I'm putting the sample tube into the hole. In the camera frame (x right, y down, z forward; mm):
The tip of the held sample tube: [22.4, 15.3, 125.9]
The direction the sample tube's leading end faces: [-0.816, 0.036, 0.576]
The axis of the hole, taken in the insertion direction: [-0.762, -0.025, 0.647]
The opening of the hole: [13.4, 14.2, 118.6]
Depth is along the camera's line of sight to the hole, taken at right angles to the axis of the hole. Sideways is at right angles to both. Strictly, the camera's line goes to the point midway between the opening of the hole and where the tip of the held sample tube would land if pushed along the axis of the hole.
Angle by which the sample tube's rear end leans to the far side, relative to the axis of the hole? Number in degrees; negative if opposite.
4.5

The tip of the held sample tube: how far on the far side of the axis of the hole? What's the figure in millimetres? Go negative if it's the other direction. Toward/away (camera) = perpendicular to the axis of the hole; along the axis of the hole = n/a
11.4

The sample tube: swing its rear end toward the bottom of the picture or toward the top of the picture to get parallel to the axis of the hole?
down

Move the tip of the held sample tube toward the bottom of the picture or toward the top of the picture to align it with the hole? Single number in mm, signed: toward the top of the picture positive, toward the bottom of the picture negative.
-0.8
